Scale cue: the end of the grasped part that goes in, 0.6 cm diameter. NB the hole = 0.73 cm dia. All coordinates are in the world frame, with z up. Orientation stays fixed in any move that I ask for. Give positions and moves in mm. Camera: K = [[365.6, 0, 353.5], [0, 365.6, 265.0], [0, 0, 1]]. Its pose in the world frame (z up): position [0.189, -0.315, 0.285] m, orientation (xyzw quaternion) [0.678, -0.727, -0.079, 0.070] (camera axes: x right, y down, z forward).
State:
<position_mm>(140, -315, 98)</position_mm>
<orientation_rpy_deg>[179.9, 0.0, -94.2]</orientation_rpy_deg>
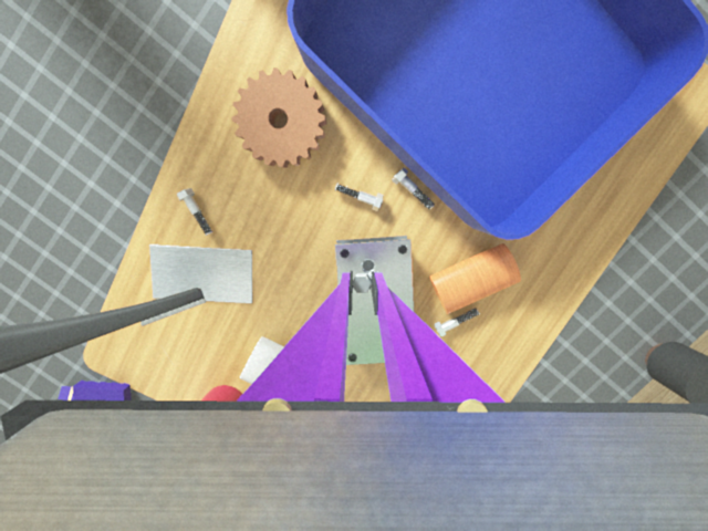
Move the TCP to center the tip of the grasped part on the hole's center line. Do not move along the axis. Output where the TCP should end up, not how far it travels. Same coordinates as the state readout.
(143, -312, 98)
